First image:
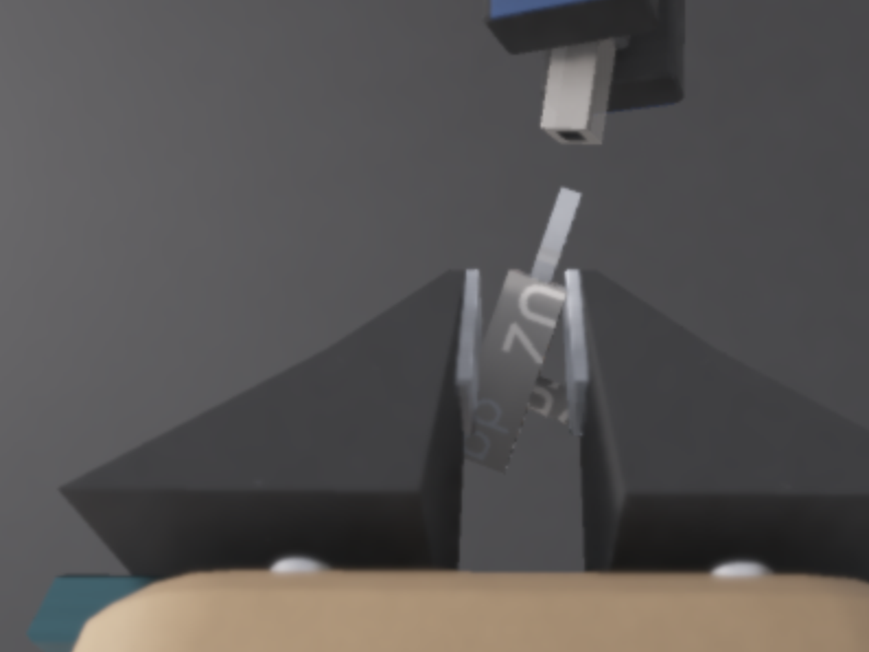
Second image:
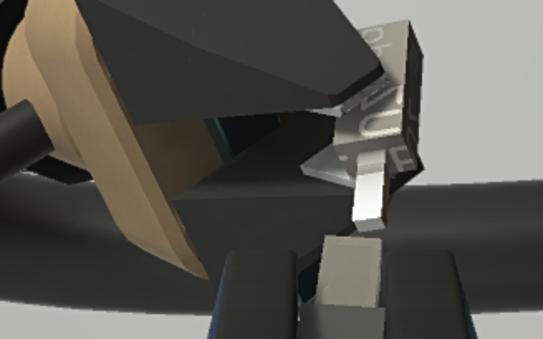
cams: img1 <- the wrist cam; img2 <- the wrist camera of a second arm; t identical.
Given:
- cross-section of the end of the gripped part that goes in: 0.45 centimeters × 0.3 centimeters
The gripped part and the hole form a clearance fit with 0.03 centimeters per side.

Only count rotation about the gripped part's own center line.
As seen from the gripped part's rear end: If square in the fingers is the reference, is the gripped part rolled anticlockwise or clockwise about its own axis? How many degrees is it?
Anticlockwise, 6°
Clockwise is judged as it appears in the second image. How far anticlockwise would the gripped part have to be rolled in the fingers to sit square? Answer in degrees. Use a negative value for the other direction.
6
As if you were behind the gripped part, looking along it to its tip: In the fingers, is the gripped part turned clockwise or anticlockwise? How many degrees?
Anticlockwise, 6°
